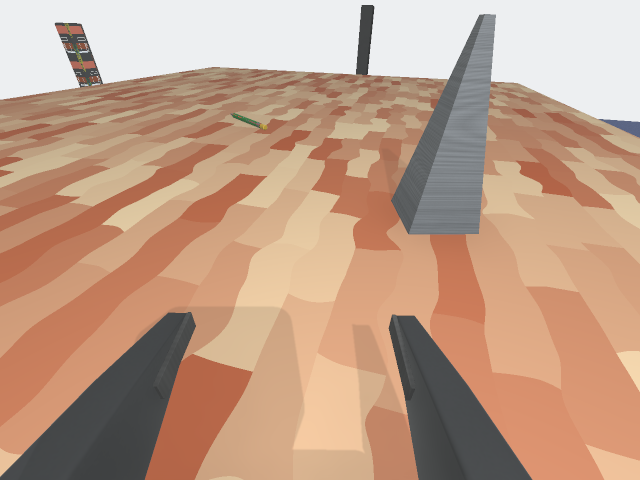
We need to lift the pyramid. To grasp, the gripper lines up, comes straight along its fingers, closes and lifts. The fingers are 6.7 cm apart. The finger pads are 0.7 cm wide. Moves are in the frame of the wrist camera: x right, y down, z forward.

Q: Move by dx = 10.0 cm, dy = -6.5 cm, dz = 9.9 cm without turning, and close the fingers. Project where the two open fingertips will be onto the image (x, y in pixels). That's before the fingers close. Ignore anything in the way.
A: [403, 184] and [501, 186]

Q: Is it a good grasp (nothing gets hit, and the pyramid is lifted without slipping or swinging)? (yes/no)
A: yes

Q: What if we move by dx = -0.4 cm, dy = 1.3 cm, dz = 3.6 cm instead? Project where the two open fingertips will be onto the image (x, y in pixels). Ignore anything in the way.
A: [217, 325] and [362, 327]

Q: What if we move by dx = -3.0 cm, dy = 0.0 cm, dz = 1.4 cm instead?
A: [132, 308] and [303, 310]

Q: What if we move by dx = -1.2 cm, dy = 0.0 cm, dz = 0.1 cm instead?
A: [159, 318] and [354, 320]

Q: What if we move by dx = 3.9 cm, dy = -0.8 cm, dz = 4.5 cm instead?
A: [312, 277] and [446, 279]
